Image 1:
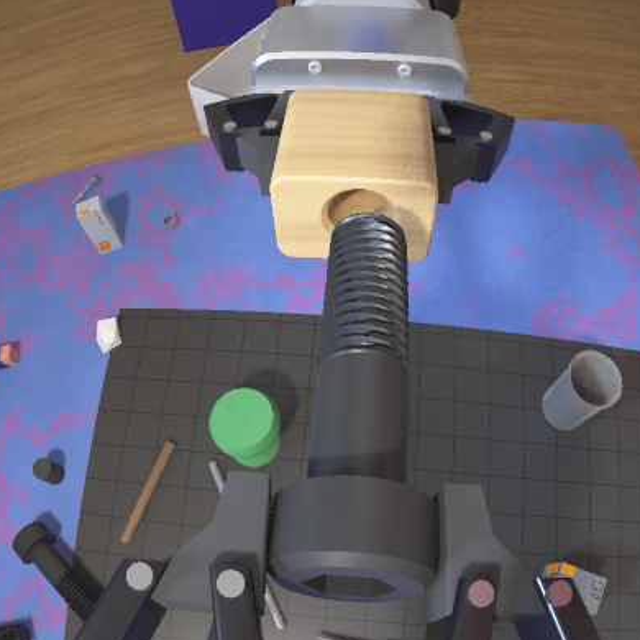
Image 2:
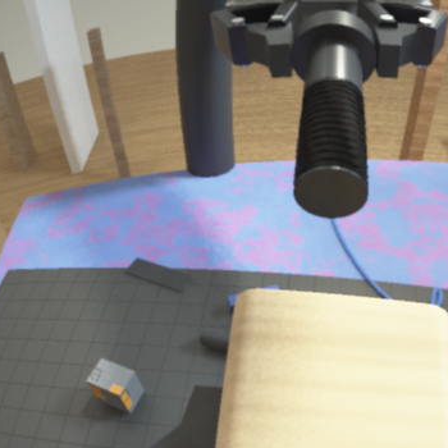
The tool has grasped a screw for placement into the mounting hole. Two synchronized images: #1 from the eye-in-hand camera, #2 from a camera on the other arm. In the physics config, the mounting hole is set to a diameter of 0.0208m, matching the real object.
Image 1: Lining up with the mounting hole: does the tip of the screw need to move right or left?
Left
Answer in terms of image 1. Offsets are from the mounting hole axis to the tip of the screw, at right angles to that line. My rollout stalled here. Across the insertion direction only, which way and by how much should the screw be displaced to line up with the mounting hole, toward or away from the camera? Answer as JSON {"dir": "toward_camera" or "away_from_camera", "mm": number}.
{"dir": "away_from_camera", "mm": 19}
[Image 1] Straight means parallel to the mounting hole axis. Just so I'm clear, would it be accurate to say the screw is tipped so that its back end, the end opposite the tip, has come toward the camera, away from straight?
Yes
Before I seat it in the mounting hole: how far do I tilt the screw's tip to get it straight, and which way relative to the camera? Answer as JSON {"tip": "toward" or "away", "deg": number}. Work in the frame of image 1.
{"tip": "toward", "deg": 3}
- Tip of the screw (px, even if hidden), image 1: (368, 239)
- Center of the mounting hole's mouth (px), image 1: (360, 218)
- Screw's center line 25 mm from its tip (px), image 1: (365, 311)
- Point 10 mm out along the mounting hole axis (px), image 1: (359, 240)
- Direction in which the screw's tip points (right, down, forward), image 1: [0.10, -0.90, 0.43]
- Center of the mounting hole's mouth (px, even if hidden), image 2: (330, 327)
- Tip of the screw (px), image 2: (330, 196)
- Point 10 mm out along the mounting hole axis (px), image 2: (331, 294)
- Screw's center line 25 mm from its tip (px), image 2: (332, 136)
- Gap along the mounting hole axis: 28 mm
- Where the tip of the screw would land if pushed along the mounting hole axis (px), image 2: (328, 284)
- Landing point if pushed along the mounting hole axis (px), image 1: (370, 173)
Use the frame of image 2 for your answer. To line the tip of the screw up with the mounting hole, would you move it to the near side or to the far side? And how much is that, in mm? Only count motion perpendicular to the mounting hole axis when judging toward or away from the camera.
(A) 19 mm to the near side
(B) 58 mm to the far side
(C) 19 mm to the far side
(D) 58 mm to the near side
C
